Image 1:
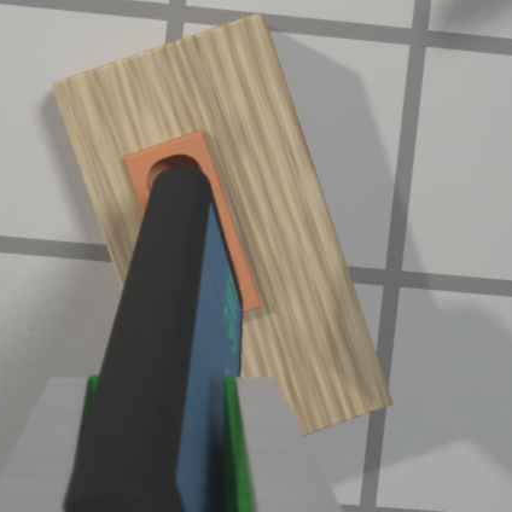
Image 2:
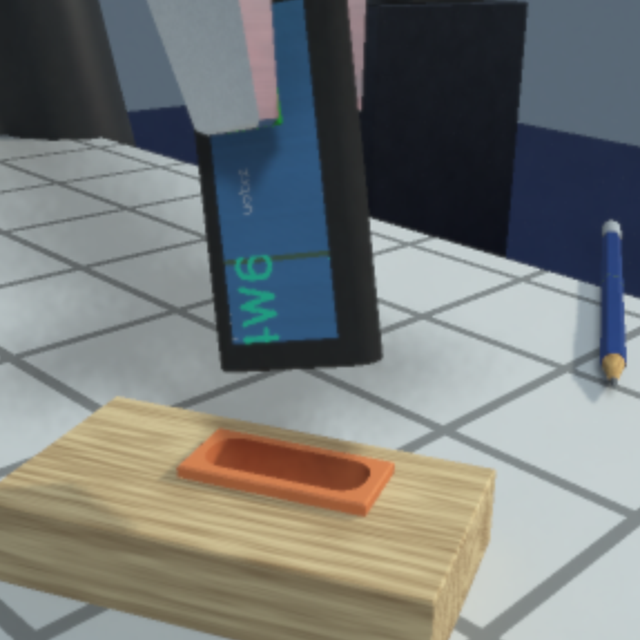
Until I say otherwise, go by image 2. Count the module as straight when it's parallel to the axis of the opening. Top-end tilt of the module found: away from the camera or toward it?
The top end is tilted 18° away from the camera.
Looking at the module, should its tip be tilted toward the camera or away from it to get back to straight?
away
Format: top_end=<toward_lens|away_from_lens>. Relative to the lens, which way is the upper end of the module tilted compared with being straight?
top_end=away_from_lens
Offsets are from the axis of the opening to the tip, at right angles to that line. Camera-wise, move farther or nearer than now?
Farther
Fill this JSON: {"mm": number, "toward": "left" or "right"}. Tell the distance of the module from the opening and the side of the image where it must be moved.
{"mm": 2.4, "toward": "left"}
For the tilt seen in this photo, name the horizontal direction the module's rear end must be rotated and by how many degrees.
Right, 6°
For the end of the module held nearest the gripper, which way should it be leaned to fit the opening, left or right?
right
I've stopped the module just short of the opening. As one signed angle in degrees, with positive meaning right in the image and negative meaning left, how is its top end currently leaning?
-6°
